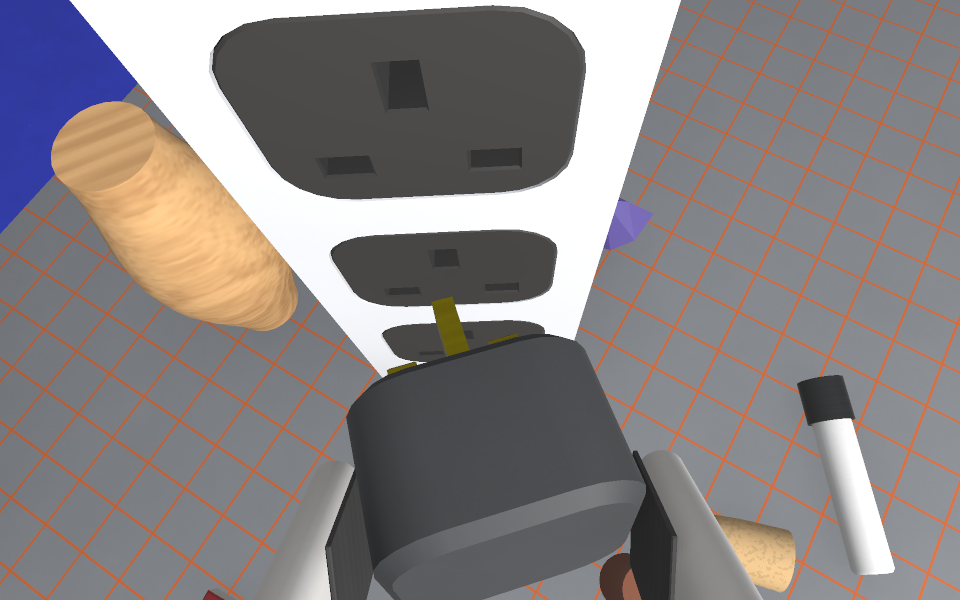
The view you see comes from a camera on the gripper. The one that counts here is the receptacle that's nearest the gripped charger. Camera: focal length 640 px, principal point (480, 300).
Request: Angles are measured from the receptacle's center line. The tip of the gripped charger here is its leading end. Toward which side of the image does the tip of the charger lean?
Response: Left
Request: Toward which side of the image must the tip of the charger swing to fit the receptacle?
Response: Right
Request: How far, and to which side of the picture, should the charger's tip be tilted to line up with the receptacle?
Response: 13.7° to the right
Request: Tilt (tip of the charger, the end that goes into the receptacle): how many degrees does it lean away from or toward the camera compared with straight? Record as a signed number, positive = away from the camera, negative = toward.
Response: 16.7°
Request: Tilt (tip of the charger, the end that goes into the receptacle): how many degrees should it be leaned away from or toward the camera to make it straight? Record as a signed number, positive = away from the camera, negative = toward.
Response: -16.7°
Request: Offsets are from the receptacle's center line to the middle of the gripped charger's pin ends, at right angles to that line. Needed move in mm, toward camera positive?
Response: -1.9 mm
